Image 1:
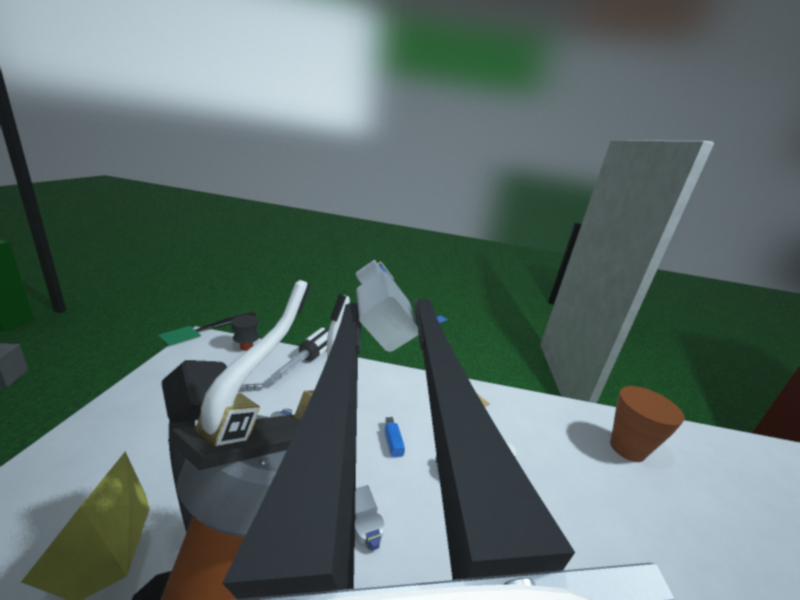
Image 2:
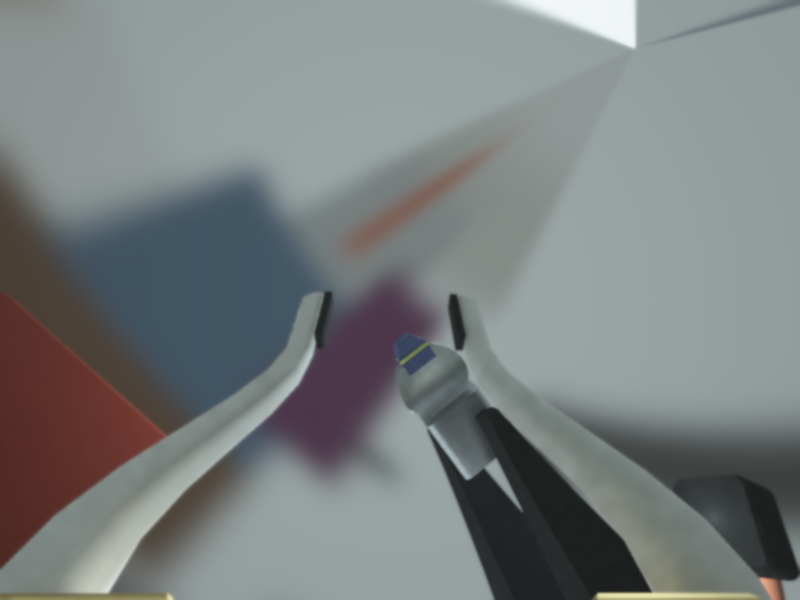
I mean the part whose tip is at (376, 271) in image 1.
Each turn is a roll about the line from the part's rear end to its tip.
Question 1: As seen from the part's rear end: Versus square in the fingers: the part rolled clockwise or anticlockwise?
anticlockwise
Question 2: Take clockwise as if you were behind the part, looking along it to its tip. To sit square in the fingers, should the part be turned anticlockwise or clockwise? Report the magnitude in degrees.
clockwise, 31.2°
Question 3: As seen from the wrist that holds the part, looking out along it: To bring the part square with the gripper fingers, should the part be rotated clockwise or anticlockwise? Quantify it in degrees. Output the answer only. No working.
clockwise, 31.2°
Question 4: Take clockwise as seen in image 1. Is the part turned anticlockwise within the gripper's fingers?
yes
